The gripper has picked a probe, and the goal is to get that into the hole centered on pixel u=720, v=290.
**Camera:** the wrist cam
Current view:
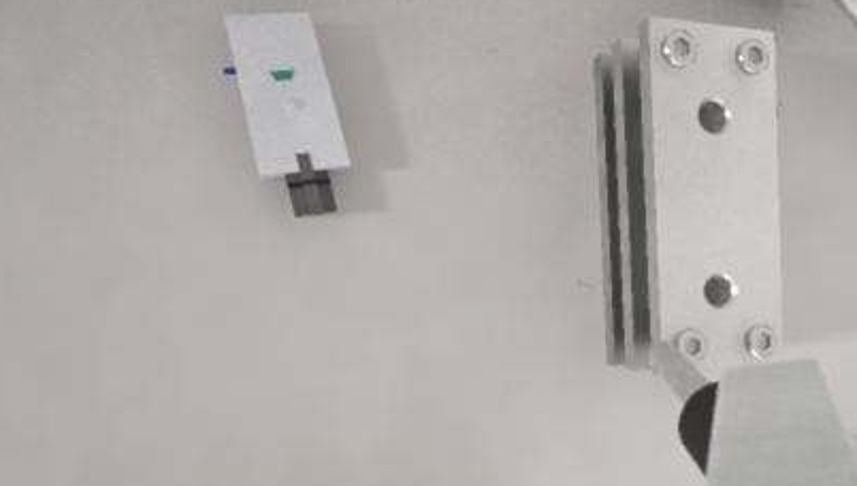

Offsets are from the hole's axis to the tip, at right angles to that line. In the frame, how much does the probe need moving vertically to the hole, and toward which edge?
10.5 mm, toward the top edge
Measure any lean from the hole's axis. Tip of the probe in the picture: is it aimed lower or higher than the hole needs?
higher
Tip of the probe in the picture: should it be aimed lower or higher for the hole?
lower
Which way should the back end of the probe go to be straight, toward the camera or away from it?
Away from the camera, by 6.7°.
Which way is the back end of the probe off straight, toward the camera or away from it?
Toward the camera, by 6.7°.
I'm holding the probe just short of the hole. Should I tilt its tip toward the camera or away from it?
Toward the camera.
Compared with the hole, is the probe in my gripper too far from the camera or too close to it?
It's too close to the camera.
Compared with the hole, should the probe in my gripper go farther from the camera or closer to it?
It should go farther from the camera.
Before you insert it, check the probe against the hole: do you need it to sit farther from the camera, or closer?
Farther
